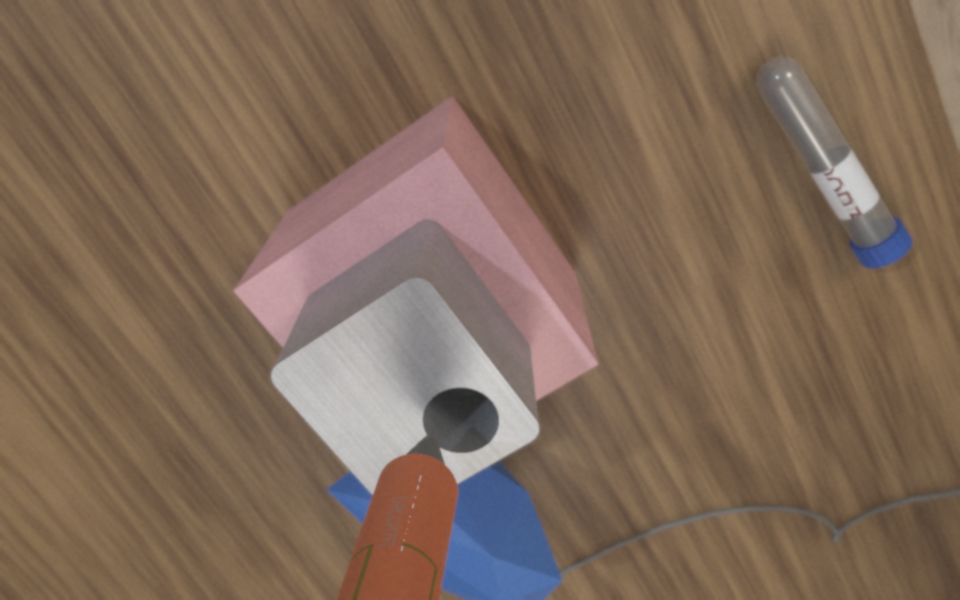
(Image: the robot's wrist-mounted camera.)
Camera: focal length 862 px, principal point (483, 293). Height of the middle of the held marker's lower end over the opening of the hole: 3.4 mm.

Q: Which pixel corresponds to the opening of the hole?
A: (460, 420)
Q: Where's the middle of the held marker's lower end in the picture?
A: (431, 435)
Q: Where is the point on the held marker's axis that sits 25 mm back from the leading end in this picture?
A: (416, 494)
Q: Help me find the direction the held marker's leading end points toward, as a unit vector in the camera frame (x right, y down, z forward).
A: [0.07, -0.33, 0.94]
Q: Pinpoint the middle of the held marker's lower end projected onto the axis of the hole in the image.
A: (460, 428)
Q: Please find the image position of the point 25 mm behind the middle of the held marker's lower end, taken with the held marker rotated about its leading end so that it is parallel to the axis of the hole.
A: (424, 502)
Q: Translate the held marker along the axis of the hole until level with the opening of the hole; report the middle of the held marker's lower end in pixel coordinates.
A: (432, 427)
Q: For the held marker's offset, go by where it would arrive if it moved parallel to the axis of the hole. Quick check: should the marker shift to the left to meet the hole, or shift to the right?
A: It should shift to the right.
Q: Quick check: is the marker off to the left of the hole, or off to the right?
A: It's off to the left.
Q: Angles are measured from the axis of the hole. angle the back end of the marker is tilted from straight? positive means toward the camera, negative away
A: +4°
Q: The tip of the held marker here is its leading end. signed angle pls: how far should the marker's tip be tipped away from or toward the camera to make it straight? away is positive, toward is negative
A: -4°
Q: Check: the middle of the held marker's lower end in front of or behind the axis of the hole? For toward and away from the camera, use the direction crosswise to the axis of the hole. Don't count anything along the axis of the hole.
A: behind
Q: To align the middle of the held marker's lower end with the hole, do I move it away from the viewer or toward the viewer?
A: toward
